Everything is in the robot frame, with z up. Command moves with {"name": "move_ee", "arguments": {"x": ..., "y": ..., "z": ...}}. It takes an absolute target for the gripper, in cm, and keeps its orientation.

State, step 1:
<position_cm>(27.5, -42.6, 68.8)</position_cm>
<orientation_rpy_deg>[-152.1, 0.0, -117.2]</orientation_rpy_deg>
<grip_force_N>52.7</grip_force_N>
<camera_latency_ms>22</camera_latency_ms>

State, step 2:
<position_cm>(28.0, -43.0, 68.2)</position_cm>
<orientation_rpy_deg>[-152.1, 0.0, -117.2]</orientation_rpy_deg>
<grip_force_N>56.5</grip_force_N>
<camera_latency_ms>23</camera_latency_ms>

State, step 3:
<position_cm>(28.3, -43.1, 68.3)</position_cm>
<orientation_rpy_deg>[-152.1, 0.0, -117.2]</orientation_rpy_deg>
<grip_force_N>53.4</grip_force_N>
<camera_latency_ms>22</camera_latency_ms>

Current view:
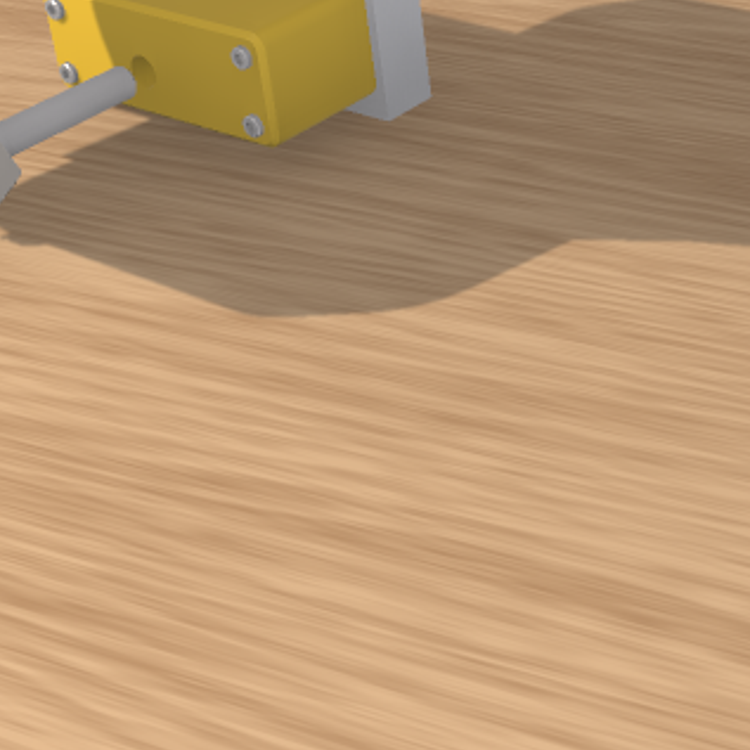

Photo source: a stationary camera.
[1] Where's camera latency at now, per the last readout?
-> 22 ms
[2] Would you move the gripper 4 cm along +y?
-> {"name": "move_ee", "arguments": {"x": 28.3, "y": -39.1, "z": 68.3}}
